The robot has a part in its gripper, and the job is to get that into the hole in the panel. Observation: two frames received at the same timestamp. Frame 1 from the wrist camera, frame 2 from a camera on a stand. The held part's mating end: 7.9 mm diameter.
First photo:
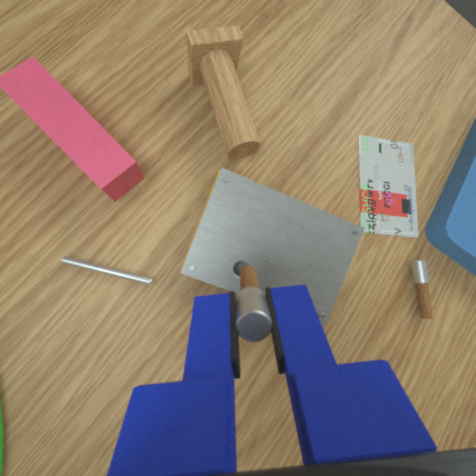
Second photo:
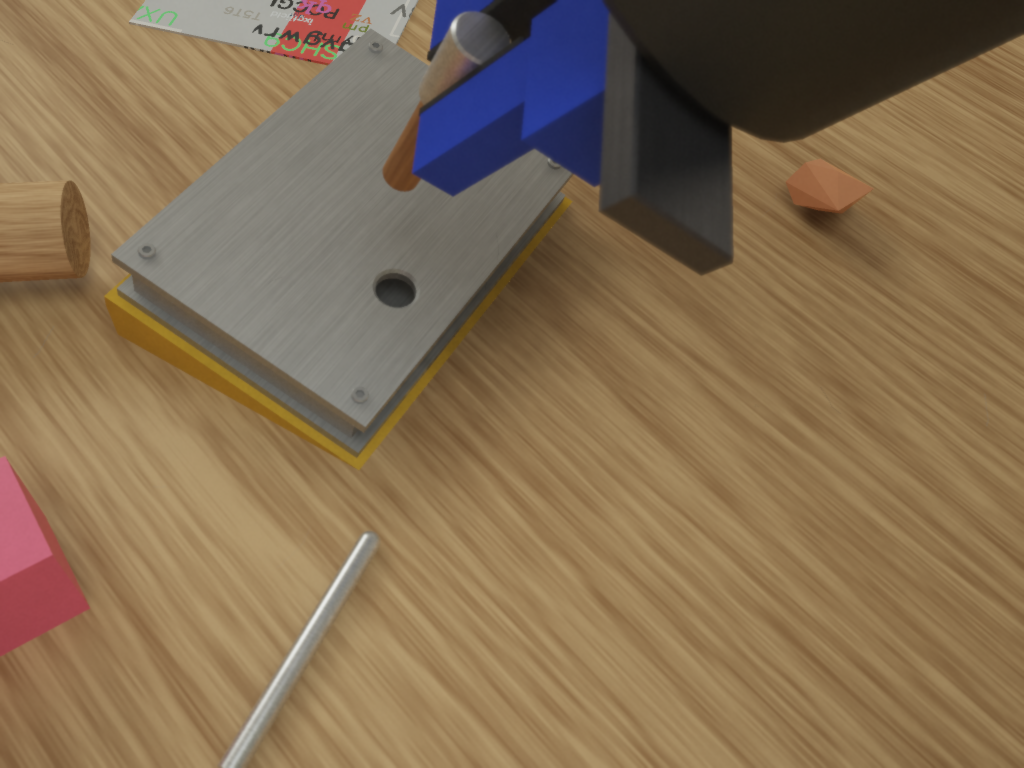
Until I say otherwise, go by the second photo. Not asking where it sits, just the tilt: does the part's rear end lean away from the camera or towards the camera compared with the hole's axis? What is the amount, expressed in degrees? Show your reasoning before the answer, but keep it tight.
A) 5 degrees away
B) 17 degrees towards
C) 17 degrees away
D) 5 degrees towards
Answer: Leading end at (400, 175)
30 mm back along its center line: (450, 90)
If it were straight, that would be at (424, 69)
The difference has a component of 10.9 px towards the camera
At about 3.94 px/mm, that's 10.9 / 3.94 = 2.8 mm
Its rear end leans asin(2.8 / 30) = 5° that way, so its leading end points away from the camera
=> D
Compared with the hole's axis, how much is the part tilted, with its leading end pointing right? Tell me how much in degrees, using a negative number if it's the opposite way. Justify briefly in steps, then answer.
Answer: Leading end at (400, 175)
30 mm back along its center line: (450, 90)
If it were straight, that would be at (424, 69)
The difference has a component of 30.7 px right
At about 5.56 px/mm, that's 30.7 / 5.56 = 5.5 mm
Its rear end leans asin(5.5 / 30) = 11° that way, so its leading end points left
=> -11
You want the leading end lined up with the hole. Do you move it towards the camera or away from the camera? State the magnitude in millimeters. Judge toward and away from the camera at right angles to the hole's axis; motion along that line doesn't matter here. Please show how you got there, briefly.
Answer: Leading end at (400, 175), hole at (396, 288)
Gap along the axis ≈ 41.2 mm
Pushed straight in, it lands at (374, 286)
Its miss has a component of 3.1 px towards the camera
Scale that way ≈ 3.4 px/mm
Offset = 3.1 / 3.4 = 0.9 mm
=> 0.9 mm away
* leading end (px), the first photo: (248, 272)
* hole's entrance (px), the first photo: (241, 269)
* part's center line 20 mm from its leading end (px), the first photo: (250, 291)
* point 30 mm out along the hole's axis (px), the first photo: (247, 278)
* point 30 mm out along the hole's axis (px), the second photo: (416, 212)
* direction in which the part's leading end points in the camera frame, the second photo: [-0.40, 0.34, 0.85]
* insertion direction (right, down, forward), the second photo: [-0.24, 0.47, 0.85]
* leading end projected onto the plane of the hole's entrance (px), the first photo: (239, 261)
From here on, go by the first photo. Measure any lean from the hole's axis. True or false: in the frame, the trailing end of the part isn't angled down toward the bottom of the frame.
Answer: False
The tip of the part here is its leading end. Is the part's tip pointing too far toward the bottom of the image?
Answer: No
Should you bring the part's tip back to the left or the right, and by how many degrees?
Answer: The left, 5°
